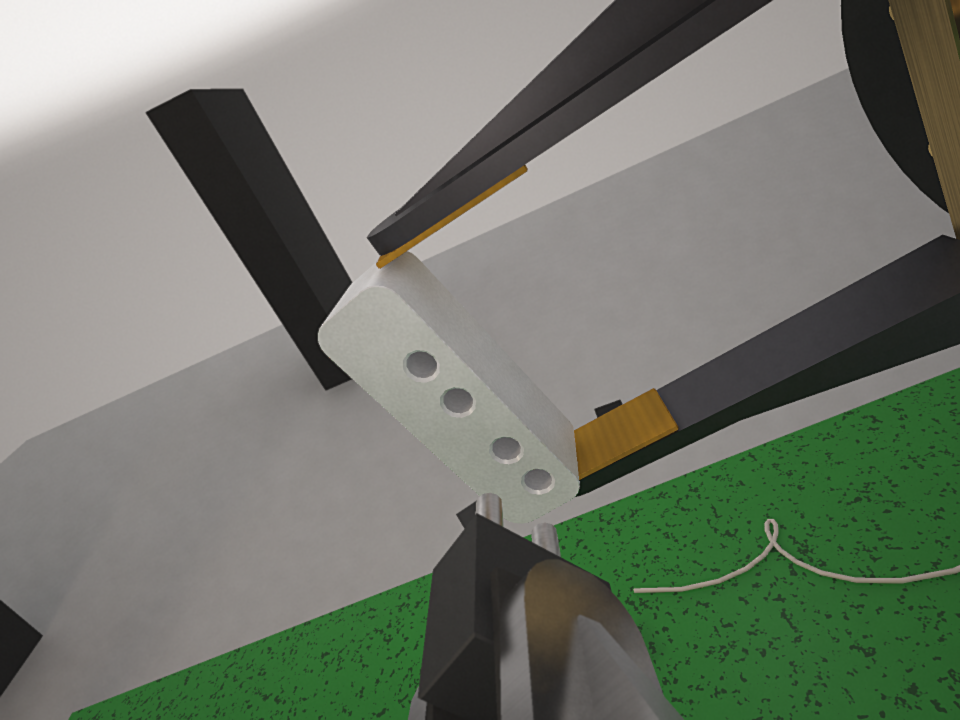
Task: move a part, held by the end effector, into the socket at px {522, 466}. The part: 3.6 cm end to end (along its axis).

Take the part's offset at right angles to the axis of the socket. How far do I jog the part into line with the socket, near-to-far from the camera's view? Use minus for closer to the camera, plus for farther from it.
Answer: +13.1 mm
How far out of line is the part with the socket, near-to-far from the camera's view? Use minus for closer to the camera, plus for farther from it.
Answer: -13.1 mm
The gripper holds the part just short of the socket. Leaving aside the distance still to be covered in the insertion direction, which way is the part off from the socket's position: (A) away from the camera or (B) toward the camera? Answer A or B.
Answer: B
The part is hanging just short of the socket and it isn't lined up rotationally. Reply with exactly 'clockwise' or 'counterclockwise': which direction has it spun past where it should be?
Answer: counterclockwise
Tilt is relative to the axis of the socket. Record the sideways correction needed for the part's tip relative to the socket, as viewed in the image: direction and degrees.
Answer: Right, 4°
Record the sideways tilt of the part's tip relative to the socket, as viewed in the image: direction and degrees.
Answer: Left, 4°
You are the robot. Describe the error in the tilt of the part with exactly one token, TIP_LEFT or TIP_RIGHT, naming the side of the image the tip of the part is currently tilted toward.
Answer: TIP_LEFT
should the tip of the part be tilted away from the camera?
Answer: no
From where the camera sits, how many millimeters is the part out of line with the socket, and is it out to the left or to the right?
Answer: 0.8 mm, to the left
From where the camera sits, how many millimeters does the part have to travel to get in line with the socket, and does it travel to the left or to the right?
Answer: 0.8 mm, to the right
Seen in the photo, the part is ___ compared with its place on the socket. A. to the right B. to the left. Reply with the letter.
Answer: B
